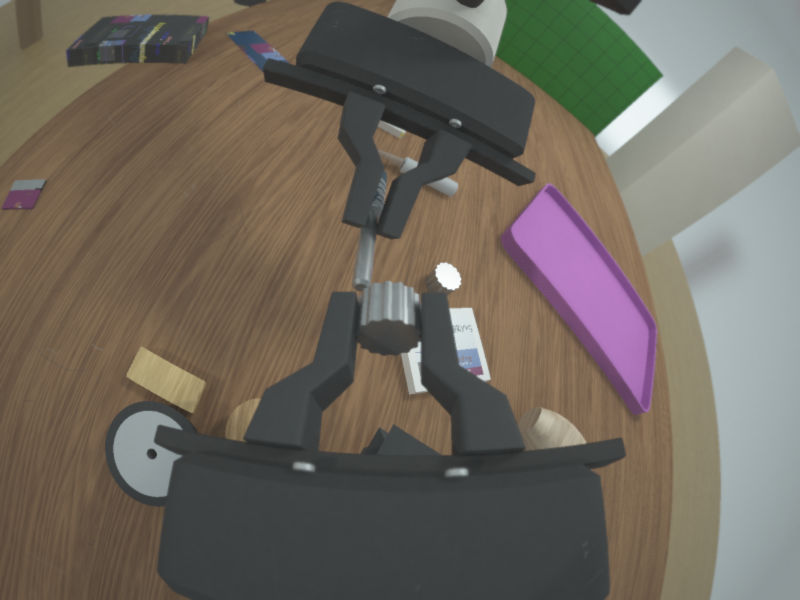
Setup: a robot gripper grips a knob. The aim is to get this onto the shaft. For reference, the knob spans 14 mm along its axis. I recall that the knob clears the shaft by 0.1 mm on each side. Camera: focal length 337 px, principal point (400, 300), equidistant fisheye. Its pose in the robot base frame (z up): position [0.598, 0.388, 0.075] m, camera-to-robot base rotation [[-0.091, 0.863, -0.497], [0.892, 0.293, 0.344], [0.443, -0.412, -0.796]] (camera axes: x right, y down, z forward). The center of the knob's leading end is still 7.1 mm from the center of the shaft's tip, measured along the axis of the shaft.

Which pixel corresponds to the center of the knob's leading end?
(389, 302)
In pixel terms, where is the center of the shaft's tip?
(360, 287)
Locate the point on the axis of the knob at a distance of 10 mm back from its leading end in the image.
(388, 327)
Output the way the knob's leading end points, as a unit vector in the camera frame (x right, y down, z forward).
[0.00, -0.76, 0.64]
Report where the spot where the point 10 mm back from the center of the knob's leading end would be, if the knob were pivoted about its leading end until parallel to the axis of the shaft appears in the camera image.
(387, 327)
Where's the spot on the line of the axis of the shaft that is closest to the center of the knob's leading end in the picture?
(359, 304)
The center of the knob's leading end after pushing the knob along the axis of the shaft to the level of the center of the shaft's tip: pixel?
(390, 285)
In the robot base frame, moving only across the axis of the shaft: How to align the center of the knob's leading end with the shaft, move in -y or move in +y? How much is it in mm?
-y, 8.4 mm
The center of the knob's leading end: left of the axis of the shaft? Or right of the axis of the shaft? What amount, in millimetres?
right, 9.8 mm
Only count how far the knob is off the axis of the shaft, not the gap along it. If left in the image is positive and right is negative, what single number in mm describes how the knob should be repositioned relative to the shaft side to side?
+9.8 mm
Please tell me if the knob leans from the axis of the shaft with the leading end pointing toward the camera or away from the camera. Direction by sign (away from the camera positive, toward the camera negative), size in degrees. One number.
2
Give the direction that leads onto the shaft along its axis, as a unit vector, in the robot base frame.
[-0.99, 0.00, -0.16]
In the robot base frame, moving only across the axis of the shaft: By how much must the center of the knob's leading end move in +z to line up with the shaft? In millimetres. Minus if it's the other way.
-5.6
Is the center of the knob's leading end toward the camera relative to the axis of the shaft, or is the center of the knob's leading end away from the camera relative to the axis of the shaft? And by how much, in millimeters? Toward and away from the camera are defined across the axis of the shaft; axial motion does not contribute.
toward, 2.4 mm
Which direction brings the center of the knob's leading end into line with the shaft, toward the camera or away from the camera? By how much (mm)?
away, 2.4 mm
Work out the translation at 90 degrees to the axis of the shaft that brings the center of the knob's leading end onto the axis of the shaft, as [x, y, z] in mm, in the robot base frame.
[0.9, -8.4, -5.6]
